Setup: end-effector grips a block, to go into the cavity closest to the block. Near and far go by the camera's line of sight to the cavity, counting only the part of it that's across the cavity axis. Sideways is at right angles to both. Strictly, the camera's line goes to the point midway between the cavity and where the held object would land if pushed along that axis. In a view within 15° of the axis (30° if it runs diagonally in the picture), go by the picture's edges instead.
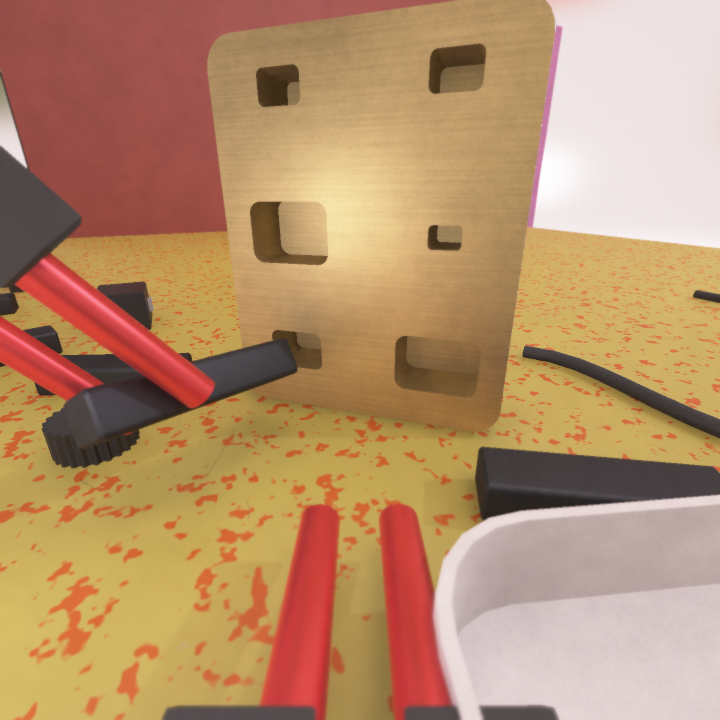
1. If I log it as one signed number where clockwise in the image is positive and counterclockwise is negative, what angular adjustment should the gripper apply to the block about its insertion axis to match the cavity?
27.7°
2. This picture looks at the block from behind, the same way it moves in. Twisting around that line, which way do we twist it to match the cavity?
Clockwise.
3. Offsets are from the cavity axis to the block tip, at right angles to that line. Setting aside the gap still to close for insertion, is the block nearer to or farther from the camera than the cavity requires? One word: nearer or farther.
nearer
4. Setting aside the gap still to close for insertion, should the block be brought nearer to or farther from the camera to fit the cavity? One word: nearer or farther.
farther
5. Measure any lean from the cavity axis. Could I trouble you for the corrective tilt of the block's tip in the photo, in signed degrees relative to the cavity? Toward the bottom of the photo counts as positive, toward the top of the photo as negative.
-15.6°
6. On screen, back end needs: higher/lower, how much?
Lower, 15.6°
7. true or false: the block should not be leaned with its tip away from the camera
false
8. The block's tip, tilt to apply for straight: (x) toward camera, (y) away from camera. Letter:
y
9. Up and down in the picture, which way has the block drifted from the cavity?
Up
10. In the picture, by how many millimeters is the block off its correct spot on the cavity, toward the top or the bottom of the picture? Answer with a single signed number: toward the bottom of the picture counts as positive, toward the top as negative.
-1 mm
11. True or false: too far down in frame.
False
